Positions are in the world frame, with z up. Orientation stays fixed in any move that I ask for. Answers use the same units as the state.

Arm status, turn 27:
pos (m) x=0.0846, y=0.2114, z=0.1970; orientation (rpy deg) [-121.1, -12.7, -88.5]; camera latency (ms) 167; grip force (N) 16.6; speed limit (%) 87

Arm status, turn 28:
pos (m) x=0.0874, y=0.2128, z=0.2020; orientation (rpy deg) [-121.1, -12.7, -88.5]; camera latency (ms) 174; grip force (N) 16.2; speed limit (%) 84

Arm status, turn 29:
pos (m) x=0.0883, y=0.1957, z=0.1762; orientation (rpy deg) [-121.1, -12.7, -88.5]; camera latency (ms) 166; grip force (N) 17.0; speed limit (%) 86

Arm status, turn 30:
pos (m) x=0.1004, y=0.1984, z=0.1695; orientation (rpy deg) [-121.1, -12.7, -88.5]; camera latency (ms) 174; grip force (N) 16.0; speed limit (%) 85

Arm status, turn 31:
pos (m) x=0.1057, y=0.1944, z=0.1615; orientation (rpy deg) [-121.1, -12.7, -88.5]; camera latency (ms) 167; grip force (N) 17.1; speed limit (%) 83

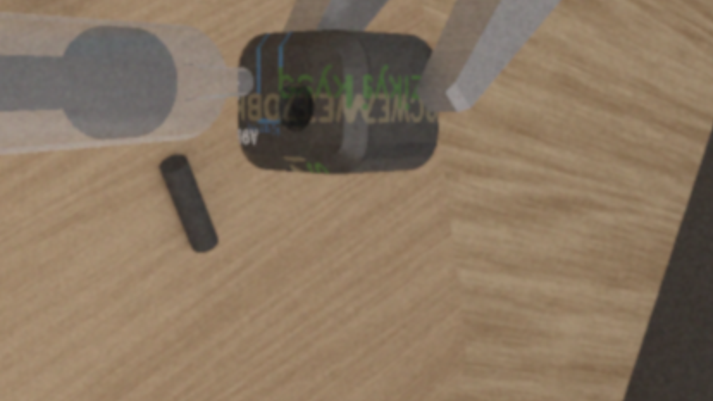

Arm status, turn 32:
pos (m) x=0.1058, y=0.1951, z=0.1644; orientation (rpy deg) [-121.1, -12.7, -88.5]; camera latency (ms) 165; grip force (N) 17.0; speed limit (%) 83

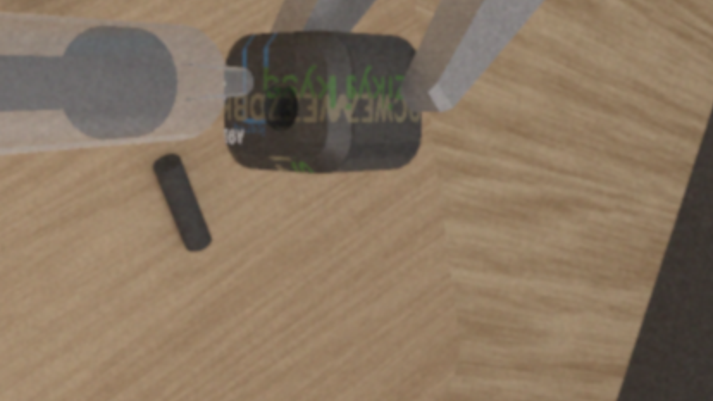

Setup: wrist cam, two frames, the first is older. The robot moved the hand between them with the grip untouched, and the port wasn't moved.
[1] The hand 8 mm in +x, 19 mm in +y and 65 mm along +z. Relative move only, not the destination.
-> x=0.0080, y=0.0190, z=0.0650
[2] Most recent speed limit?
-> 83%
